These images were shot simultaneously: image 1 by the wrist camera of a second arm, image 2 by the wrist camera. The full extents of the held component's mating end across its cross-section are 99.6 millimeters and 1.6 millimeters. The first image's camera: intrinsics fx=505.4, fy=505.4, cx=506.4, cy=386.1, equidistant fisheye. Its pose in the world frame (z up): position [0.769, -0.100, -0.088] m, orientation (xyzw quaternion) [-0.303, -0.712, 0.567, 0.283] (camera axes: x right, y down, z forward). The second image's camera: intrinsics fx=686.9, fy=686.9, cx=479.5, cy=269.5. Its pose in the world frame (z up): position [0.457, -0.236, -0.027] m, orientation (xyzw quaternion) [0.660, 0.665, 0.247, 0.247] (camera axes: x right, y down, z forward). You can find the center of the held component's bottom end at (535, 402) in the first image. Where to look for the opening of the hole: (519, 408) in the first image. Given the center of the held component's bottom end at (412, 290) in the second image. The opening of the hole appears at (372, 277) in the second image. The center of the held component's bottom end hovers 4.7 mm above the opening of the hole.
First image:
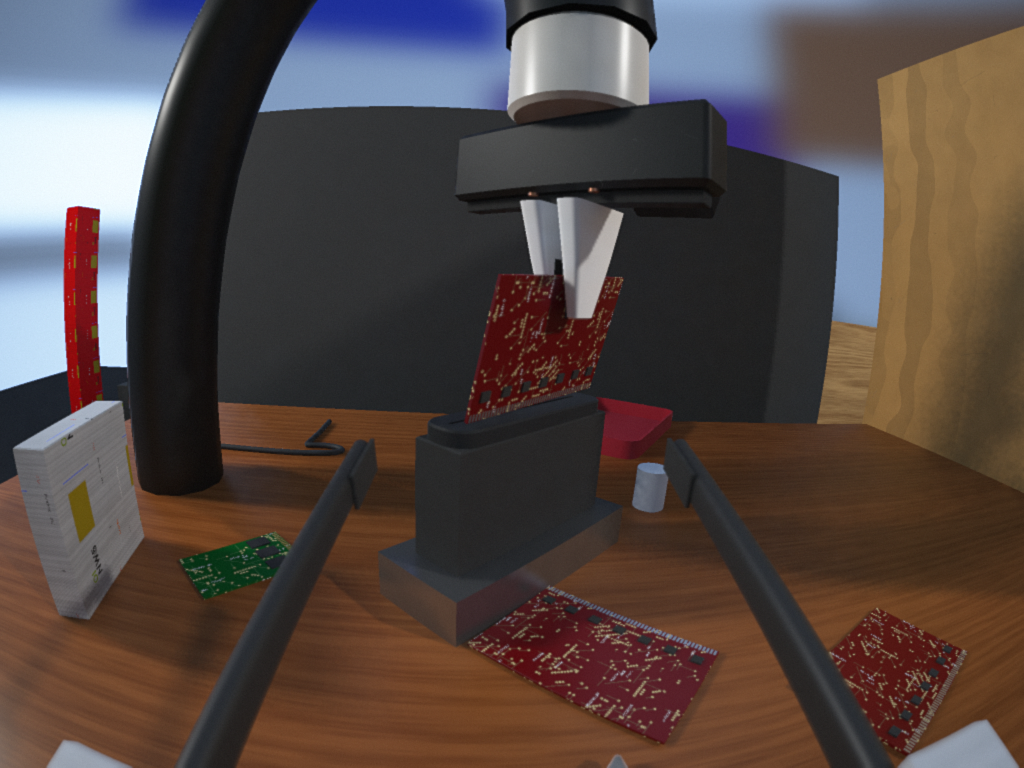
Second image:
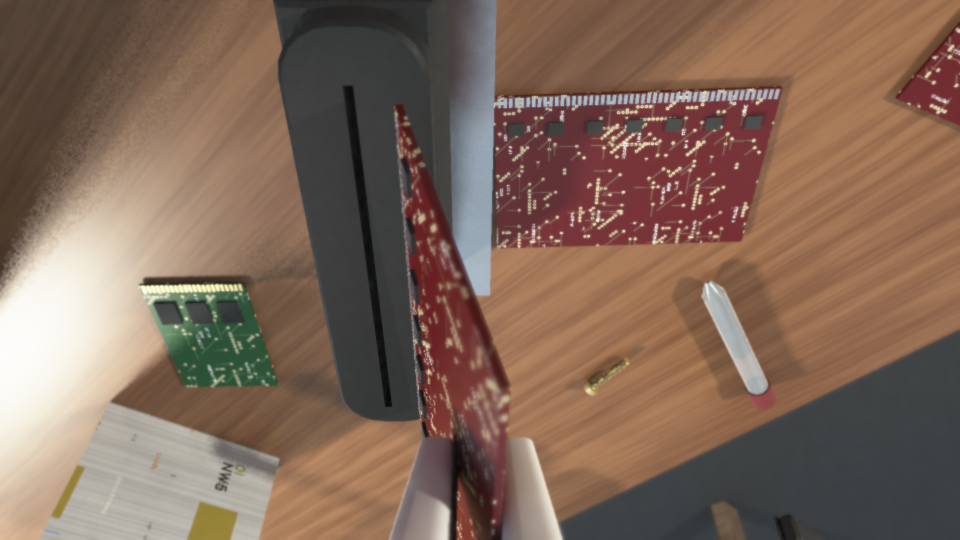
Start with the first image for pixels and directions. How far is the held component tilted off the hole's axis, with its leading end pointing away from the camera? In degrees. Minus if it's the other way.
12.1

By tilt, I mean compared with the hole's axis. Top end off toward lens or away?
toward

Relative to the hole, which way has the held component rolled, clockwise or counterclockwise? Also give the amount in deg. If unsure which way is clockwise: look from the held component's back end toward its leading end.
0.0°

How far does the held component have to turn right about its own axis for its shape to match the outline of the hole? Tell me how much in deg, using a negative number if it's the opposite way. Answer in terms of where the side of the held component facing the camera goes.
0.0

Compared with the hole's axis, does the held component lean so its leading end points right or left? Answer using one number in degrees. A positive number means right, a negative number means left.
-10.7

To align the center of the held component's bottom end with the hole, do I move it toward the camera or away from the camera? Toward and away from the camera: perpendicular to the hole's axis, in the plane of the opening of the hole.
Away

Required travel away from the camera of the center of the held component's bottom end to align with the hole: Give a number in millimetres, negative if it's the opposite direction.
6.0
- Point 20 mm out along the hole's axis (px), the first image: (522, 370)
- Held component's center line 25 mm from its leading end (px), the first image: (548, 358)
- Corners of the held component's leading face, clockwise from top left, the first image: (468, 421), (584, 387), (586, 388), (470, 423)
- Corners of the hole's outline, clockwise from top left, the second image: (343, 95), (354, 95), (391, 402), (384, 402)
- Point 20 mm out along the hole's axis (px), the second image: (361, 338)
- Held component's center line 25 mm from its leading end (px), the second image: (436, 372)
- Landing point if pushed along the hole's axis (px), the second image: (413, 277)
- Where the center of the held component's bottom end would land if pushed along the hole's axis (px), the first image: (535, 411)

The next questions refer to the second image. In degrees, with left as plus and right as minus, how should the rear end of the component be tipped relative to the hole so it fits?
+16.1°

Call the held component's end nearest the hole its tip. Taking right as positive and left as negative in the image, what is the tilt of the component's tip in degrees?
-16.1°
